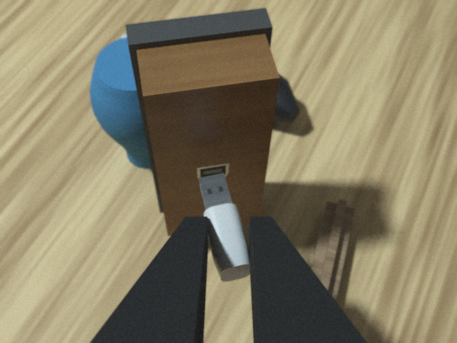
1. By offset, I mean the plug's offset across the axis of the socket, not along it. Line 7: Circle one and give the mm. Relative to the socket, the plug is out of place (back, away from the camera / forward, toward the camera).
Forward, toward the camera, 7.8 mm
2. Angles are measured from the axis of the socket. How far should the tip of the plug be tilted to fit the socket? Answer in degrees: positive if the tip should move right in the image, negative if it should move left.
+3°
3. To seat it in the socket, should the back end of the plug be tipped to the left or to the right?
left
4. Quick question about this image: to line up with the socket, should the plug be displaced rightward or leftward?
It should be displaced rightward.
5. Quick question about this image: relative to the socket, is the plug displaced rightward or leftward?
It's displaced leftward.
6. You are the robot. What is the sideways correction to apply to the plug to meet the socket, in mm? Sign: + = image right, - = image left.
+1.0 mm
